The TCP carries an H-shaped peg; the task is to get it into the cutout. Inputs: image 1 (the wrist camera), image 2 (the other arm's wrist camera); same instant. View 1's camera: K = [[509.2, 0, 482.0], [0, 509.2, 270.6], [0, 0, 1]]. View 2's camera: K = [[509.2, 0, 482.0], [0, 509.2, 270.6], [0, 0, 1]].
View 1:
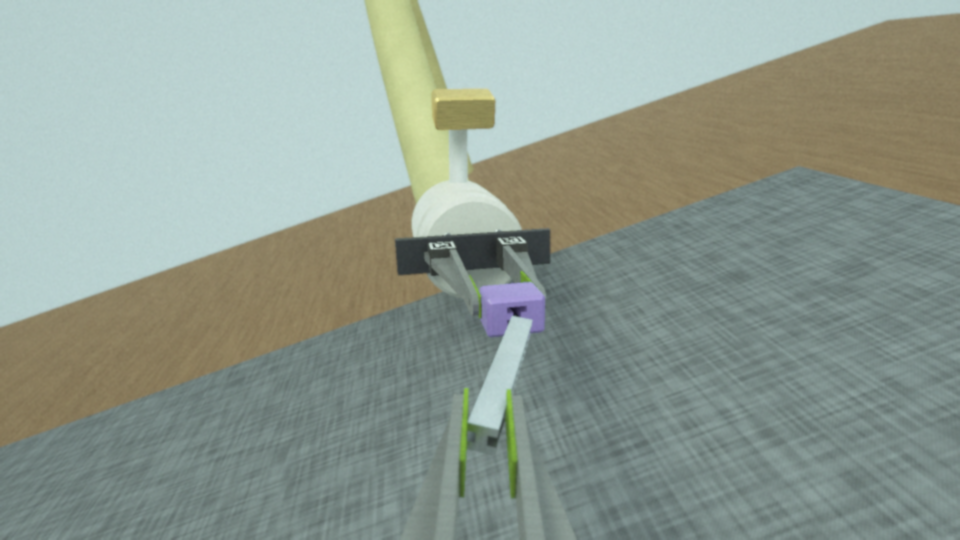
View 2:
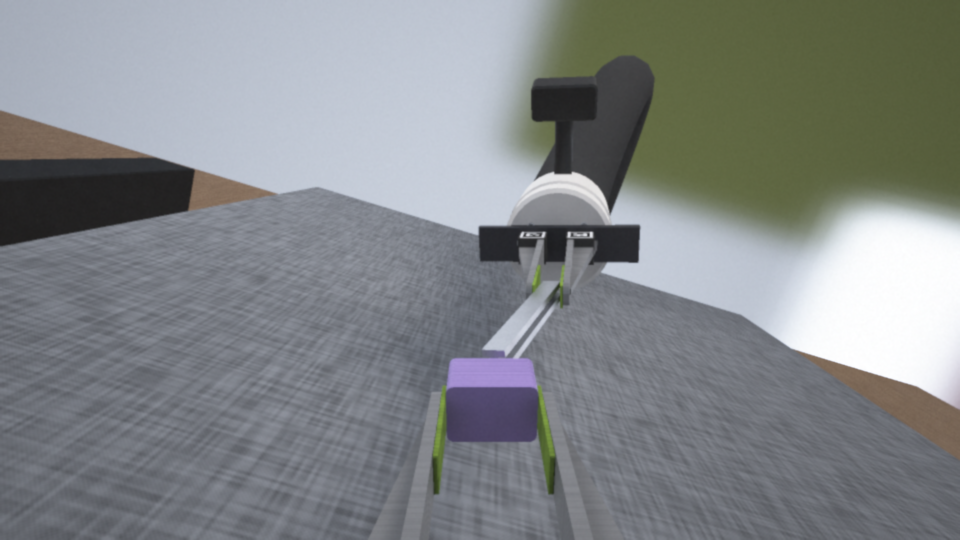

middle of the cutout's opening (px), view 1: [517, 315]
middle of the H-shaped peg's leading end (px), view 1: [520, 327]
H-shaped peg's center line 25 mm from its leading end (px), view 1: [511, 353]
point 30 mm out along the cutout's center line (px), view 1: [535, 344]
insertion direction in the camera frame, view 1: [-0.18, -0.29, 0.94]
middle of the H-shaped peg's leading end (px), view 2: [494, 361]
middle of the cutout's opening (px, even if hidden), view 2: [490, 379]
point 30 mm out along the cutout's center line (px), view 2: [489, 339]
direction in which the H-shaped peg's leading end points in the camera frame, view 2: [-0.38, 0.29, -0.88]
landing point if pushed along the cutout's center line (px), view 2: [495, 379]
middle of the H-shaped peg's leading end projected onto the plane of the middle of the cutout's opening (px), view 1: [513, 316]

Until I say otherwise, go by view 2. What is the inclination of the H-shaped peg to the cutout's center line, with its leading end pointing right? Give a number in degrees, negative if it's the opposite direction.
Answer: -22

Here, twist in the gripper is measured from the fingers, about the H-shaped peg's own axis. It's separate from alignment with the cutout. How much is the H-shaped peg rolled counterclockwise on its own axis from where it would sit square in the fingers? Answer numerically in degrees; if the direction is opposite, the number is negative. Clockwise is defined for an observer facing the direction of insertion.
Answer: -6

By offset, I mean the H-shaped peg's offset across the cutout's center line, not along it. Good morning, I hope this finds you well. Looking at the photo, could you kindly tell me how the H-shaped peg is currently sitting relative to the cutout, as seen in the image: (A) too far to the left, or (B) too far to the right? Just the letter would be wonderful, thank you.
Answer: B

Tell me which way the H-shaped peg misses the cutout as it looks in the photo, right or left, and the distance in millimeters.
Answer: Right, 1.5 millimeters

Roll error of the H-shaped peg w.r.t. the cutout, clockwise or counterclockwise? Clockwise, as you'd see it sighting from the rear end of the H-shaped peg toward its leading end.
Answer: clockwise

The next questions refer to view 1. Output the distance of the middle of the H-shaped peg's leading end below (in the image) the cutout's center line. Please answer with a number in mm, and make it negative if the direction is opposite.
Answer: 0.1

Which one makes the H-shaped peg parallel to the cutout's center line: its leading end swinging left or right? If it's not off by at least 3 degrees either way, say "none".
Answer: left

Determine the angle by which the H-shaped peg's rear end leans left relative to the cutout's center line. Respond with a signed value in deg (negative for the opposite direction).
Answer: 22
